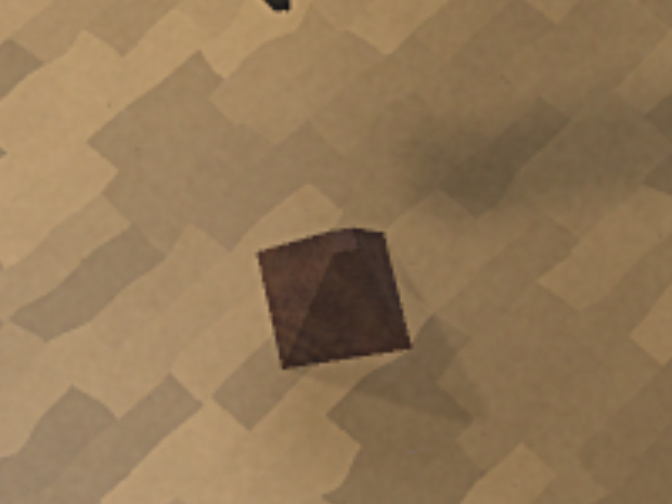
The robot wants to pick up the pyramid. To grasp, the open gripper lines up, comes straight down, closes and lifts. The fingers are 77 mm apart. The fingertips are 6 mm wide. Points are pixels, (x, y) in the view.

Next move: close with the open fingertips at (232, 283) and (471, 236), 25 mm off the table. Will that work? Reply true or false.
true
